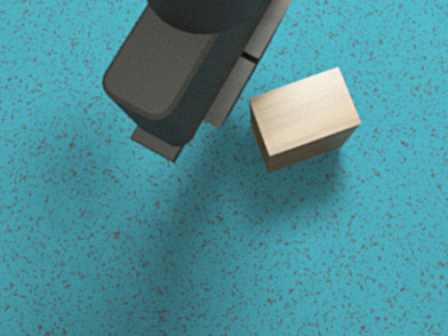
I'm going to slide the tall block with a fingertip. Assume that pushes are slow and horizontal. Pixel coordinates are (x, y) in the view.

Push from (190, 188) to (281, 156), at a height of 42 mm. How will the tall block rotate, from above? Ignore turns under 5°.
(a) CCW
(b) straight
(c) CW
a

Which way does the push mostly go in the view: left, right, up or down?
right
